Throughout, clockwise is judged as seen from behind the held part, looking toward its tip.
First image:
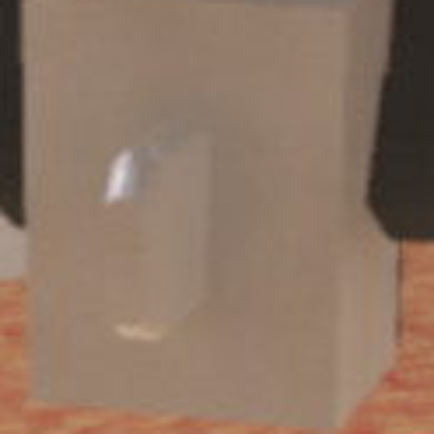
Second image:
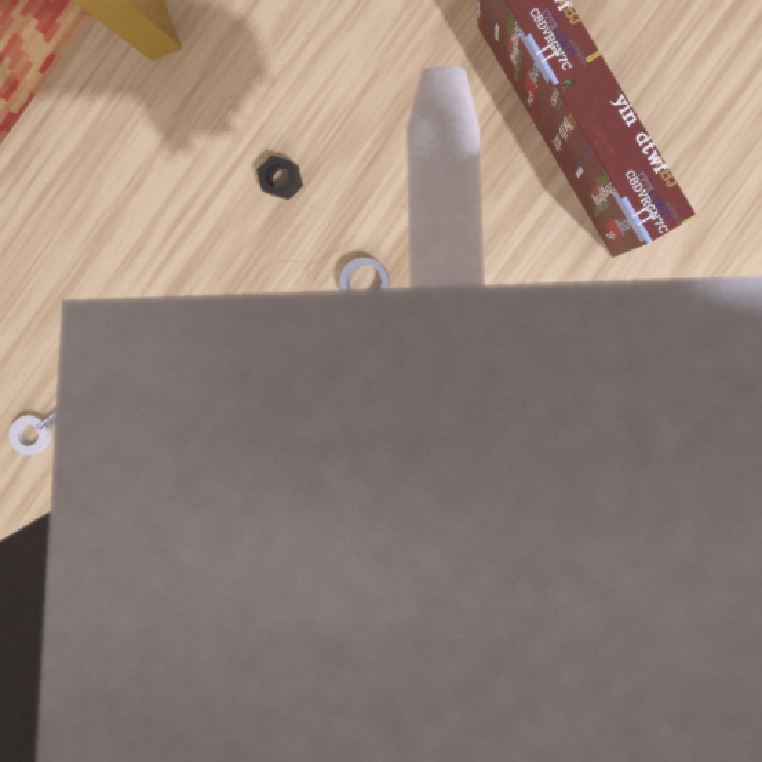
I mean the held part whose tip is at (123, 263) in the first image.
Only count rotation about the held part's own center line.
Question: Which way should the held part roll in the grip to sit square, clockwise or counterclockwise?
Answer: clockwise
